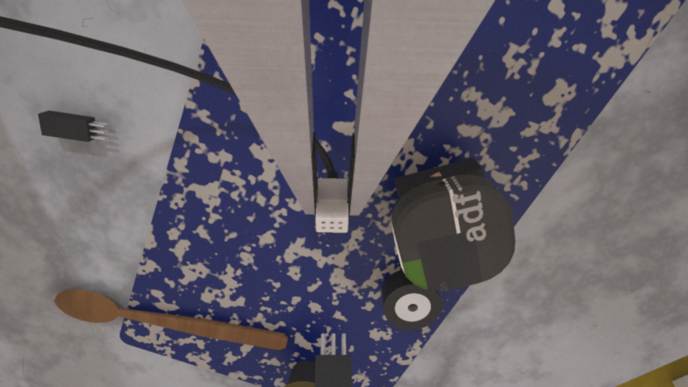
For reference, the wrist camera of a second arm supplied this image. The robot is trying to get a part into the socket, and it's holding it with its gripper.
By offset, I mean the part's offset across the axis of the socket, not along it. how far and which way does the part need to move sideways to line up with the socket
1.3 mm left
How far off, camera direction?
3.6 mm too far from the camera.
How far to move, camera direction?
3.6 mm toward the camera.
